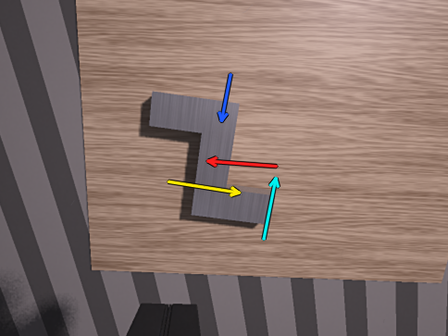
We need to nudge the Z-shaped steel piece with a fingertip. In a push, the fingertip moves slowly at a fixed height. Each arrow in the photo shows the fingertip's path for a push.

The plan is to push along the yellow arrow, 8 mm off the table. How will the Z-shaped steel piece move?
It slides, and turns counterclockwise by about 35° (seen from above).
